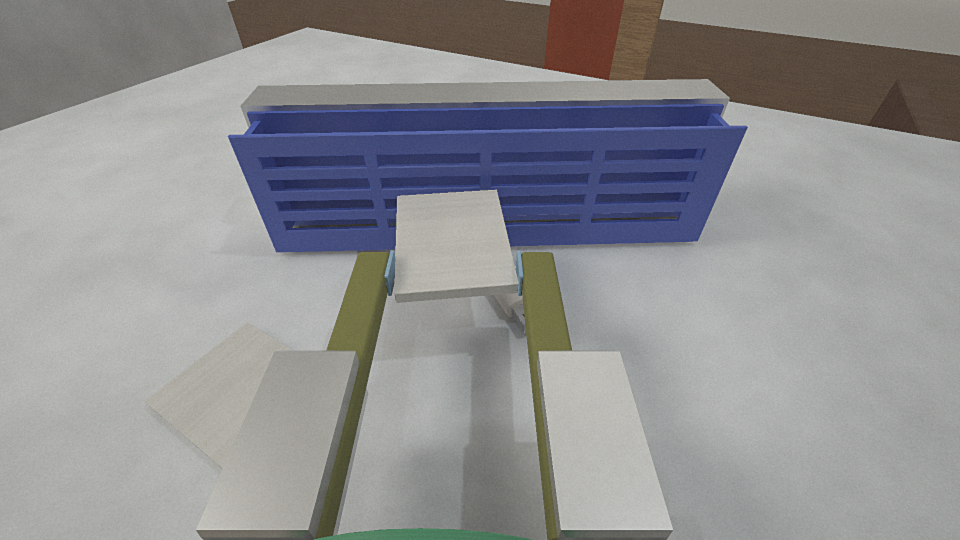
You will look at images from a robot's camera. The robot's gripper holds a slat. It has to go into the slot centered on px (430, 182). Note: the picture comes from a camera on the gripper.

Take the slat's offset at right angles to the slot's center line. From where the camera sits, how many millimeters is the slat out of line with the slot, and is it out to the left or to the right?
7.8 mm, to the right
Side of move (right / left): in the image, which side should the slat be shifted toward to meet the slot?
Left
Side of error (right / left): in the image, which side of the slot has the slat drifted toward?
Right
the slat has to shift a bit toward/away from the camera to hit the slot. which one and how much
toward, 1.8 mm
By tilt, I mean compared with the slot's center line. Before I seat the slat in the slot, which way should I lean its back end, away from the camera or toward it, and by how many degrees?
Toward the camera, by 2 degrees.
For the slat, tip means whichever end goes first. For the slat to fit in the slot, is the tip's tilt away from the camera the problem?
No
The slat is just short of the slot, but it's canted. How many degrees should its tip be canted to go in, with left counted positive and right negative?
-4°
